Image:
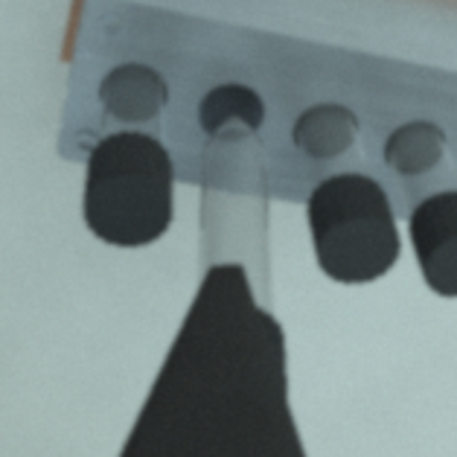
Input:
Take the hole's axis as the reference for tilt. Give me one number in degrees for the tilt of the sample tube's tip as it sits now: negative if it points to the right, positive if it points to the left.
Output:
-4°
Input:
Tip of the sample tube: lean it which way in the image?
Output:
Left
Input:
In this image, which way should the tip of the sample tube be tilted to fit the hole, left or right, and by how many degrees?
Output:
Left, 4 degrees
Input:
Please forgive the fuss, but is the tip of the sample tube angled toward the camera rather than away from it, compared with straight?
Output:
Yes
